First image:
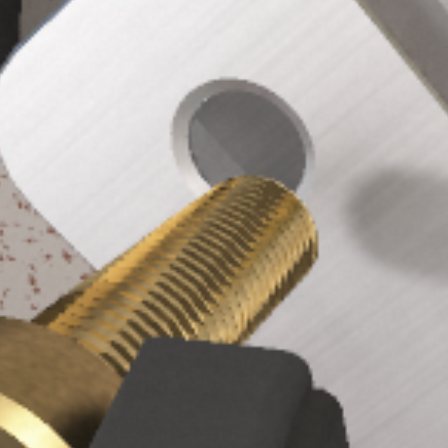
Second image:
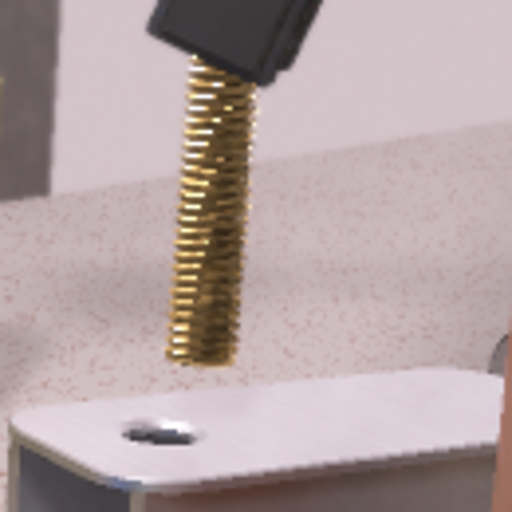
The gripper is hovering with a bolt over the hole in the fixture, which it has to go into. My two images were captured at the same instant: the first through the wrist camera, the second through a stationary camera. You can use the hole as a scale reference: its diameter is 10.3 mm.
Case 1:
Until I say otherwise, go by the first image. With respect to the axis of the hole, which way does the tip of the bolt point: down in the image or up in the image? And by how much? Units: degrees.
0°
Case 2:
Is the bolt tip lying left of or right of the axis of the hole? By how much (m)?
Right, 0.0036 m
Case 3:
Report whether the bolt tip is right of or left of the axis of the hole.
Right
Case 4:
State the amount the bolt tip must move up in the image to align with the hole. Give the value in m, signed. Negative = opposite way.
+0.0046
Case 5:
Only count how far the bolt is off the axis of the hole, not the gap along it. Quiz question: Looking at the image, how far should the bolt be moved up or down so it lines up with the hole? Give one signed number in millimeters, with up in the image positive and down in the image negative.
+4.6 mm
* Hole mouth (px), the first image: (243, 152)
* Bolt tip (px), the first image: (261, 231)
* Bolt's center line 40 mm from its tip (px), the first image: (46, 424)
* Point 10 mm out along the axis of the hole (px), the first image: (203, 179)
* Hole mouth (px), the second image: (160, 432)
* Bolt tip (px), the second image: (200, 360)
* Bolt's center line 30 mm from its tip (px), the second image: (218, 135)
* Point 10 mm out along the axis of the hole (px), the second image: (165, 358)
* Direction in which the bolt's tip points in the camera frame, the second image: [-0.07, 0.98, 0.19]
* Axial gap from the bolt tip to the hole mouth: 0.0092 m
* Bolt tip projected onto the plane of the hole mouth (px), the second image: (195, 427)
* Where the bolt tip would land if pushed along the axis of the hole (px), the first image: (293, 203)
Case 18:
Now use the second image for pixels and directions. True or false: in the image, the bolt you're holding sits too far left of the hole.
False
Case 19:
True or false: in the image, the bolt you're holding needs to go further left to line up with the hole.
True
